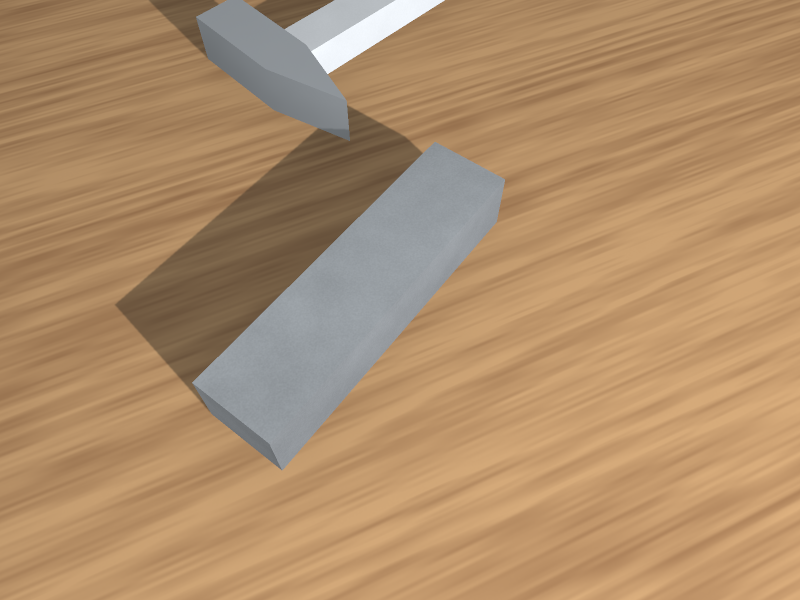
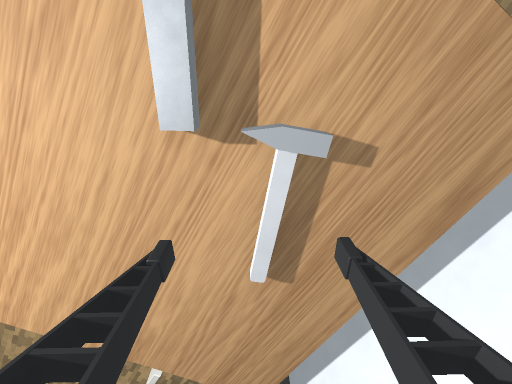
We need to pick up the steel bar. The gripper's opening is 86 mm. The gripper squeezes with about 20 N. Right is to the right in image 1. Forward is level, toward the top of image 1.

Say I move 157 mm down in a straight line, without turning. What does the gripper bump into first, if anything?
The hammer
